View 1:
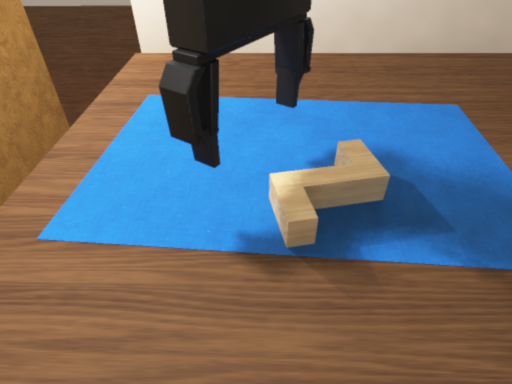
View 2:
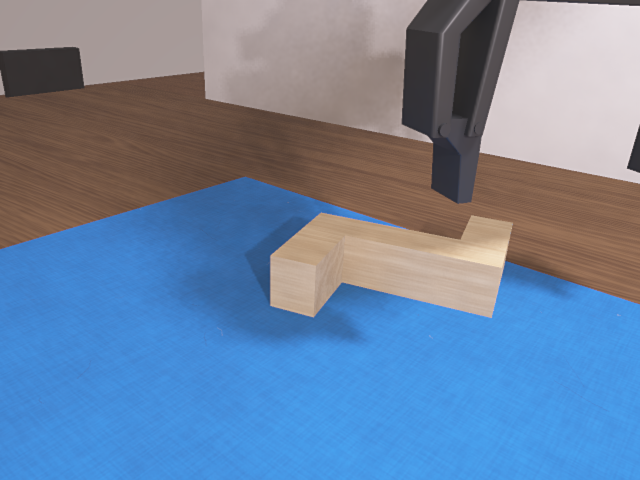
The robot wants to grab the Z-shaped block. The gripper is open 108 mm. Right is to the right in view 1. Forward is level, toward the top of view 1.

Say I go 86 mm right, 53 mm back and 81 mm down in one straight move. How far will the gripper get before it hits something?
About 77 mm
